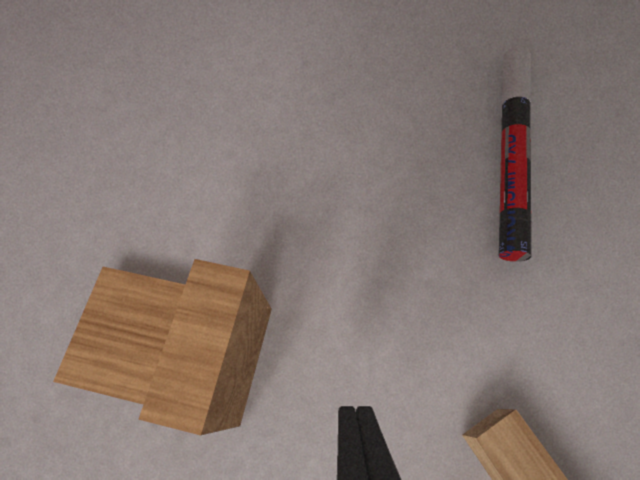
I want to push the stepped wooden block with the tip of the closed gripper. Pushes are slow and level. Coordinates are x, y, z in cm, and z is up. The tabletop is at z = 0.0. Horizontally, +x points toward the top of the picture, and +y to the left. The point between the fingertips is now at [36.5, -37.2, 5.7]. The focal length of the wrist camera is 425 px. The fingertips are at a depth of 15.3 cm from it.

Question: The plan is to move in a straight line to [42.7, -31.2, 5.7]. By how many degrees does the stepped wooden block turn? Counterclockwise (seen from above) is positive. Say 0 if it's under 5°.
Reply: 29

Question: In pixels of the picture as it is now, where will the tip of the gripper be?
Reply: [205, 265]

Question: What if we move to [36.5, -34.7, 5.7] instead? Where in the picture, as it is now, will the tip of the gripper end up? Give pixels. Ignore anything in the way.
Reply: [285, 425]

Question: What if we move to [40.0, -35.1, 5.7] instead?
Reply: [299, 330]
